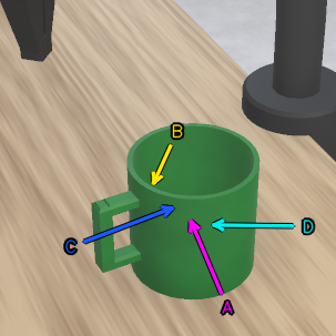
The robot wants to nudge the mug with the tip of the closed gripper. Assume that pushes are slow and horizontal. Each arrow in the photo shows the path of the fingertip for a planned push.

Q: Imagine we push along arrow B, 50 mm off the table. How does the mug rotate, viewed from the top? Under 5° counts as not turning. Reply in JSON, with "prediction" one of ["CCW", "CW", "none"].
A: {"prediction": "CCW"}

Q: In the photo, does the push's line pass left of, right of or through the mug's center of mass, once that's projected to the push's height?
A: Left of it

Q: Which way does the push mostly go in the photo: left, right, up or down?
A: down
